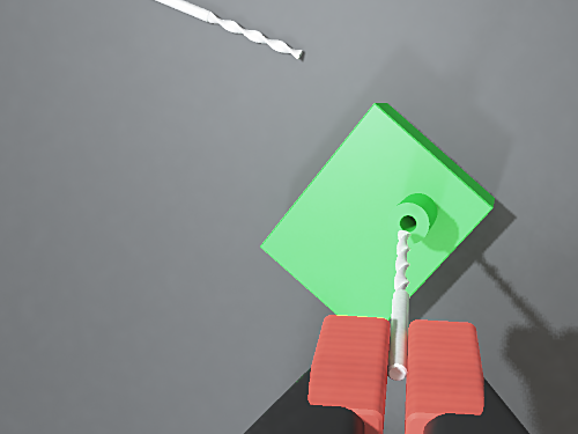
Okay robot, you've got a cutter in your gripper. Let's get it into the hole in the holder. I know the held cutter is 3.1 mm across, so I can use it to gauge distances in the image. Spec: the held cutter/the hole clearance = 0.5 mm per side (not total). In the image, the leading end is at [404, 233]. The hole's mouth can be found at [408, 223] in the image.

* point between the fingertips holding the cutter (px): [398, 343]
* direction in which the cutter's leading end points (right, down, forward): [0.05, -0.42, 0.91]
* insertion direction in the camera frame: [0.19, -0.22, 0.96]
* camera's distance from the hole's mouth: 14.5 cm
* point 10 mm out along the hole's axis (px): [400, 232]
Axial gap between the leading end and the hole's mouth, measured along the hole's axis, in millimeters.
Unclear when looking along the axis: about 0 to 8 mm. A side view would help.
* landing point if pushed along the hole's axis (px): [408, 229]
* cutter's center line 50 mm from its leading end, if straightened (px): [348, 299]
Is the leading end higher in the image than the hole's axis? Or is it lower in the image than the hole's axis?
lower
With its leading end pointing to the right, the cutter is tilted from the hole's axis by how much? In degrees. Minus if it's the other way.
-8
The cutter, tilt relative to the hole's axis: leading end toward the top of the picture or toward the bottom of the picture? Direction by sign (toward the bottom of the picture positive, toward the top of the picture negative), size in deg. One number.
-12
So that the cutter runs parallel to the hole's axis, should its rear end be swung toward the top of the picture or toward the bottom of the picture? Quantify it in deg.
up, 12°
